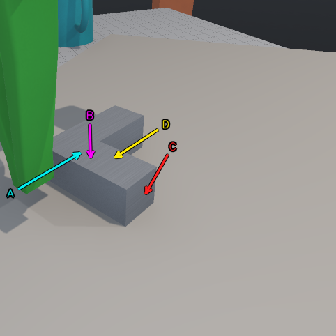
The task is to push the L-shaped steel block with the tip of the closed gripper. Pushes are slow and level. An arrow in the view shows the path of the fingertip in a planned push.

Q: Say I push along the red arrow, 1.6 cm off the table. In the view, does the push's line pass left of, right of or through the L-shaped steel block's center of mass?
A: Right of it

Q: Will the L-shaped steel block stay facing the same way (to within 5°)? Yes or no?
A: No
